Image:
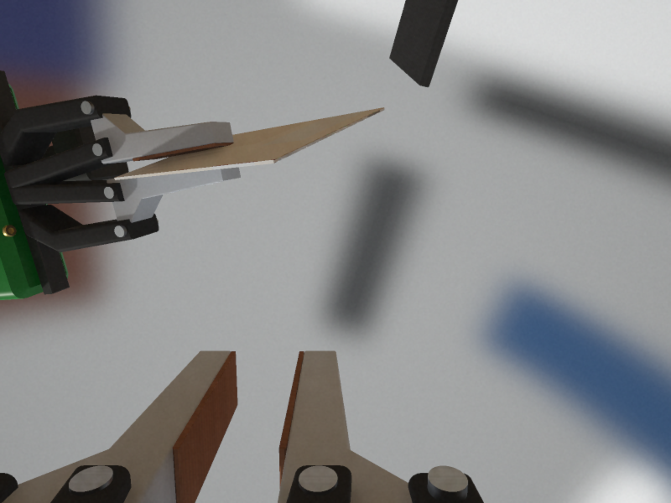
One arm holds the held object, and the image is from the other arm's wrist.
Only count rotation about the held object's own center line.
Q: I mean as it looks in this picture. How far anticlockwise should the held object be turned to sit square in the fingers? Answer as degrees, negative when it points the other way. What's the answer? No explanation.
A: -12

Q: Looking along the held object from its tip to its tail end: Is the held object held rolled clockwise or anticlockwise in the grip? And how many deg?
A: 12° anticlockwise

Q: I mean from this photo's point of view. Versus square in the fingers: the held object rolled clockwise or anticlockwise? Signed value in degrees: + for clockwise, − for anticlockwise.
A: -12

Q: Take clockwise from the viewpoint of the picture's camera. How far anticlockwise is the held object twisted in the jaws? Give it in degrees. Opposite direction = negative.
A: 12
